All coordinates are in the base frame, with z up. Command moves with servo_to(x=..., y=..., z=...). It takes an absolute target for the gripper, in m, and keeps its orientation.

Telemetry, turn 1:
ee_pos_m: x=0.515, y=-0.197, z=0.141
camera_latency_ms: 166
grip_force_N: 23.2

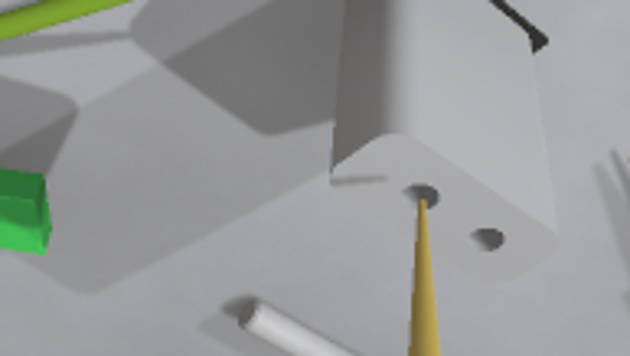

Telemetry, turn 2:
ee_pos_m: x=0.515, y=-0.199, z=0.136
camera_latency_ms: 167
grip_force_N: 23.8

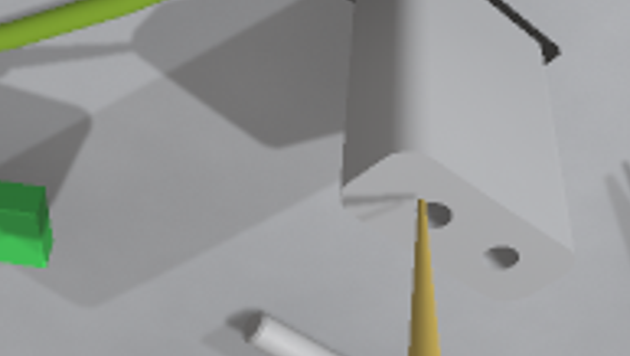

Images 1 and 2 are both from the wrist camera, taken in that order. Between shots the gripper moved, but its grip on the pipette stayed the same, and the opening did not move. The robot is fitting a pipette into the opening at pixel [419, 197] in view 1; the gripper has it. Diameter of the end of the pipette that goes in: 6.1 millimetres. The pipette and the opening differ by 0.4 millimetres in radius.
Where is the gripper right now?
x=0.515, y=-0.199, z=0.136
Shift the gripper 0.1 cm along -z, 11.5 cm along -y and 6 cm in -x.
servo_to(x=0.455, y=-0.314, z=0.135)
